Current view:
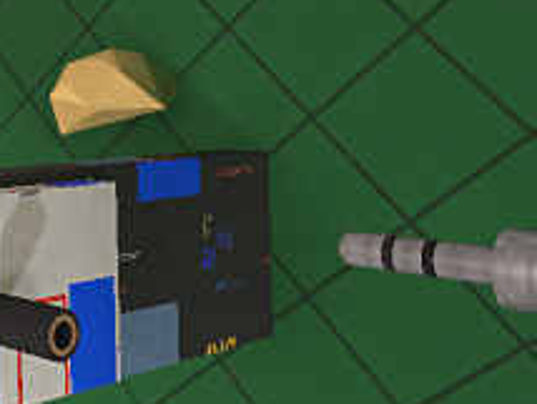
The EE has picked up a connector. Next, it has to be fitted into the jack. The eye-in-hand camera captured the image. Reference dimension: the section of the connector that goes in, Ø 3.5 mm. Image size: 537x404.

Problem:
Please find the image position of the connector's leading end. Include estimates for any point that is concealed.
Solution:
[344, 247]

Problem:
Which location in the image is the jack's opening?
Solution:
[62, 335]

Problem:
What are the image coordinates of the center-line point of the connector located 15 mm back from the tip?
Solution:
[522, 269]

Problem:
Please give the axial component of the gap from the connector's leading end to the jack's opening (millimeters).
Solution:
37.1 mm

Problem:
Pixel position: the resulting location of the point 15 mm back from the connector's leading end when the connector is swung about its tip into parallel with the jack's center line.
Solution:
[522, 269]

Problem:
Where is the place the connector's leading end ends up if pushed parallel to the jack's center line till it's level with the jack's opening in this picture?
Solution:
[53, 209]

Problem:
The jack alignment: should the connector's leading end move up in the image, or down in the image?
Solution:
down

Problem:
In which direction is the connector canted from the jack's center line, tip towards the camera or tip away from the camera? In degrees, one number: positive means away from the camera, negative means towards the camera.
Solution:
0

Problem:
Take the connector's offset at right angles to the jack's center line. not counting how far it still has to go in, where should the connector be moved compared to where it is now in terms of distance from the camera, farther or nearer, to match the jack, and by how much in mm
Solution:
farther, 5.3 mm

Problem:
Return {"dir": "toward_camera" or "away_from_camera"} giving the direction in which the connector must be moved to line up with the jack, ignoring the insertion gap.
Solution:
{"dir": "away_from_camera"}
